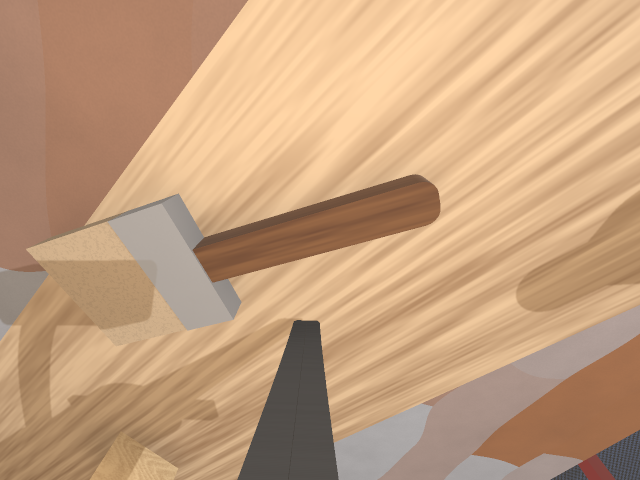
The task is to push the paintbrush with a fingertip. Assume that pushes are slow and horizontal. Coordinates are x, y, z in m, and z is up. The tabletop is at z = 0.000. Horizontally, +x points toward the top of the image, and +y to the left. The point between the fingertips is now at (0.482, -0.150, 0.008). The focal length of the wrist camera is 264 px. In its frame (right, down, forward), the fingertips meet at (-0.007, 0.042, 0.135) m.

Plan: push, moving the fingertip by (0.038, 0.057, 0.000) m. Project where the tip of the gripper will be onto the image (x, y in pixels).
(178, 256)

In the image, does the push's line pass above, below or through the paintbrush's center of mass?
Through it

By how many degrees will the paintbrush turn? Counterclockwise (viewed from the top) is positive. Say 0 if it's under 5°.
0

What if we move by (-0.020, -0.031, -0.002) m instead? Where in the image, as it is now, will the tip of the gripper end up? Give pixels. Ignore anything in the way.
(364, 348)
